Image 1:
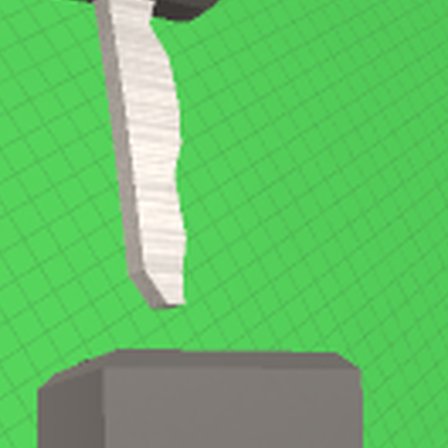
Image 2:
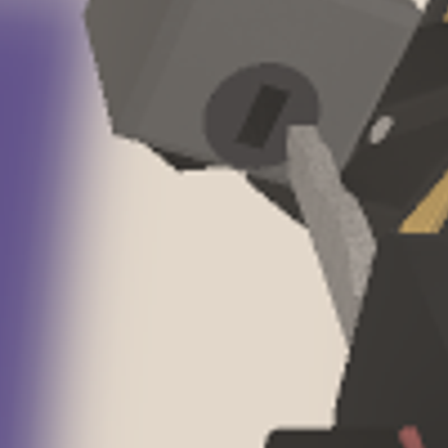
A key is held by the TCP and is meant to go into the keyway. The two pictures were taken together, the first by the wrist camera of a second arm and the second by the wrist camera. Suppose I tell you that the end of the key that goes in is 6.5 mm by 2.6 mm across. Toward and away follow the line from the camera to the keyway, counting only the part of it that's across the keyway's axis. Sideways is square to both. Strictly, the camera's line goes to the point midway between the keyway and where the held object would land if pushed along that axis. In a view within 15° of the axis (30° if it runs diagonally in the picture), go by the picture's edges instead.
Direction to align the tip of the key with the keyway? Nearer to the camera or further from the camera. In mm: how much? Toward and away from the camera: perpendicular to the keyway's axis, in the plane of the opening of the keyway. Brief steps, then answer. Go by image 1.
Image 1: tip at [167, 306], keyway at [145, 362]
Image 2: tip at [300, 133], keyway at [262, 117]
Let g be the gap along the axis, d the offset away from image 1's camera, and s the offset to the right in image 1
s ≈ 2.3 mm
In image 1 it looks 5.0 mm out along the axis: 1.0 g - 0.09 d = 5.0
In image 2 it looks 3.1 mm out along the axis: 0.53 g - 0.78 d - 0.34 s = 3.1
Solving: g = 4.8 mm, d = -1.7 mm
So: Further, 1.7 mm
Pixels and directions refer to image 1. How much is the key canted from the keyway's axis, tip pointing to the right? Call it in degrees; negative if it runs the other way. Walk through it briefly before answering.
Tip at [167, 306]
20 mm back along its center line: [143, 99]
If it were straight, that would be at [153, 97]
The difference has a component of 10.7 px to the left
At about 10.38 px/mm, that's 10.7 / 10.38 = 1.0 mm
Its back end leans asin(1.0 / 20) = 3° that way, so its tip points to the right
So: 3
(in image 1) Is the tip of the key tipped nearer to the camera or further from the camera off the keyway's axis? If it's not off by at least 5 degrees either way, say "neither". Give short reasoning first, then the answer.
Tip at [167, 306]
20 mm back along its center line: [143, 99]
If it were straight, that would be at [153, 97]
The difference has a component of 1.2 px further from the camera
At about 3.77 px/mm, that's 1.2 / 3.77 = 0.3 mm
Its back end leans asin(0.3 / 20) = 1° that way, so its tip points nearer to the camera
So: neither
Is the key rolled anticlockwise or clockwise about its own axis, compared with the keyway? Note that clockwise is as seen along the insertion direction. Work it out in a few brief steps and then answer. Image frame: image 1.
Across its tip, its midline runs from [159, 306] to [175, 306]
Matched to the keyway, that would run from [157, 306] to [177, 306]
So it's rolled about 17° anticlockwise
So: Anticlockwise
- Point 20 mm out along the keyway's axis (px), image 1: [134, 152]
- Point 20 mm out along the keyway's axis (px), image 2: [311, 223]
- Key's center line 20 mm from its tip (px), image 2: [346, 252]
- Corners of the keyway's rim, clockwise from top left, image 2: [262, 83], [290, 92], [262, 149], [234, 141]
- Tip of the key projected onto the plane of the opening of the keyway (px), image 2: [289, 111]
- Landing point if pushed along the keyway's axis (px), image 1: [169, 359]
